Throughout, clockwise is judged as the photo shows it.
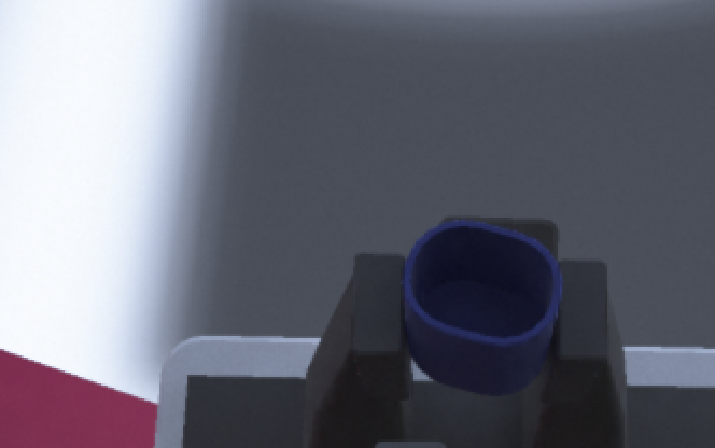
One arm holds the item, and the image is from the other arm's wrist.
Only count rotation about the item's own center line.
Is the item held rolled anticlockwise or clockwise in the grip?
Clockwise
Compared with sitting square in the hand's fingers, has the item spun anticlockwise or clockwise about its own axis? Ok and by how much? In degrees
Clockwise, 15°
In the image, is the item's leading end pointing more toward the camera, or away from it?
Toward
